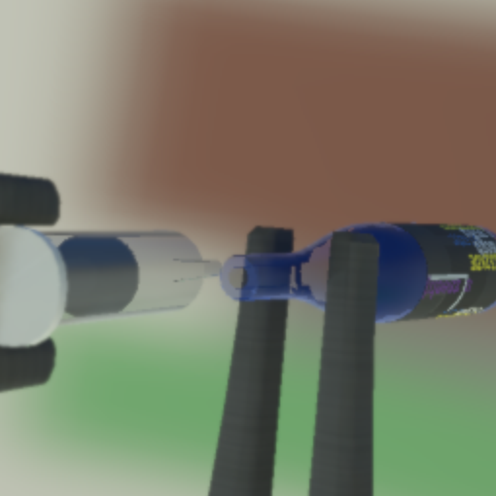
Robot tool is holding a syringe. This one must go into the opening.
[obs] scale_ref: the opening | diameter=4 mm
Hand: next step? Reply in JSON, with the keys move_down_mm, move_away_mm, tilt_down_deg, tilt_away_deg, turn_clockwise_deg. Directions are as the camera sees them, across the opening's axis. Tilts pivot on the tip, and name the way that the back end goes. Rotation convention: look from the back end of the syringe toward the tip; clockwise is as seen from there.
{"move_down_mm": 1.8, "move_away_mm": -0.6, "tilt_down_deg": -1, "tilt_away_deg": 8, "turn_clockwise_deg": 0}
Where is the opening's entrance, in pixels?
(238, 277)
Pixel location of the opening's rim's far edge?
(228, 277)
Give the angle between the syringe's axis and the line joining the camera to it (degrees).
26 deg
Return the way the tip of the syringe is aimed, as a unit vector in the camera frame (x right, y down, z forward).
[0.58, -0.01, 0.81]
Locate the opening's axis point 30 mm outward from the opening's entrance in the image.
(131, 281)
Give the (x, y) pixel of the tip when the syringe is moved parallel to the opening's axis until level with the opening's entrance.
(234, 267)
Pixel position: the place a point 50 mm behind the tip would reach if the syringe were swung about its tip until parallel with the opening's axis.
(11, 273)
